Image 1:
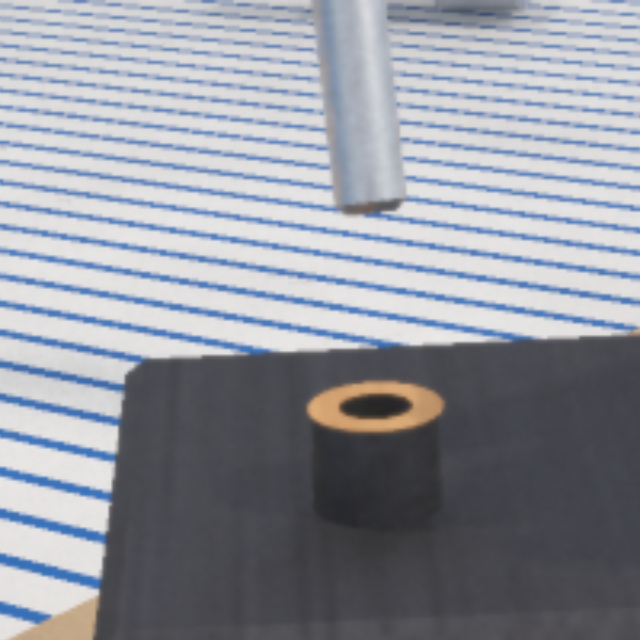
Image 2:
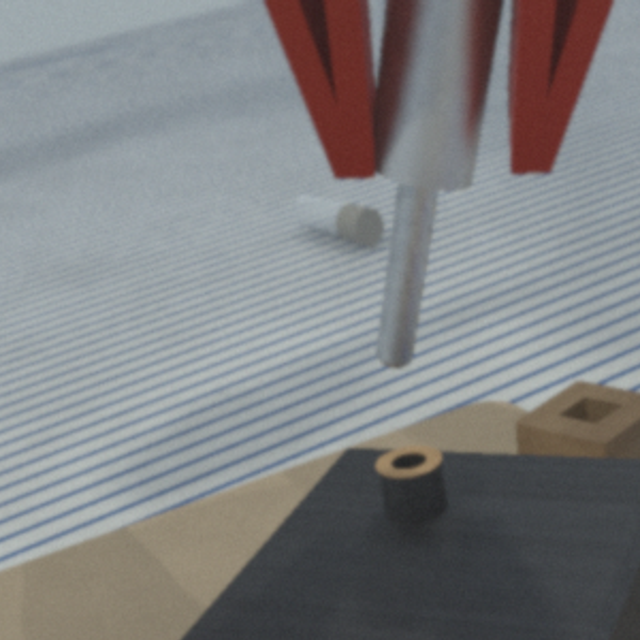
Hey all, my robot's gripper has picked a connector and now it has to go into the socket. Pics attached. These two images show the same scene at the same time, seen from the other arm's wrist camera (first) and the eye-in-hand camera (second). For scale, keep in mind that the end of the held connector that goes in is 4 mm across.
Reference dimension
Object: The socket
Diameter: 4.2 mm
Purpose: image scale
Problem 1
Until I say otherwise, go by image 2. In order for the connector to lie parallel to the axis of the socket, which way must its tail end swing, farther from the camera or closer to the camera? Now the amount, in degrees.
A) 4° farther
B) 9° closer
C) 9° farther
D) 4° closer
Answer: A
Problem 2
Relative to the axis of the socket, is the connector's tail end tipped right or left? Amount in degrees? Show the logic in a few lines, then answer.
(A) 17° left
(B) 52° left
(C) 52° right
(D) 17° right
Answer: Leading end at (393, 362)
20 mm back along its center line: (423, 148)
If it were straight, that would be at (358, 144)
The difference has a component of 63.6 px right
At about 10.71 px/mm, that's 63.6 / 10.71 = 5.9 mm
Its tail end leans asin(5.9 / 20) = 17° that way, so its leading end points left
=> D
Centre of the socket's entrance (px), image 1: (375, 406)
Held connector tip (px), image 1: (371, 213)
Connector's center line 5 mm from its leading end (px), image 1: (361, 120)
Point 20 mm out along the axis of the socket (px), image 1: (366, 51)
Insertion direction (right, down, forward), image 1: [0.06, 0.87, 0.49]
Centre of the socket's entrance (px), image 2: (408, 461)
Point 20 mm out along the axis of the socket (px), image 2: (379, 274)
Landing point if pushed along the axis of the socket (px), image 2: (408, 461)
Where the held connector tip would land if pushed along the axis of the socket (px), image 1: (376, 406)
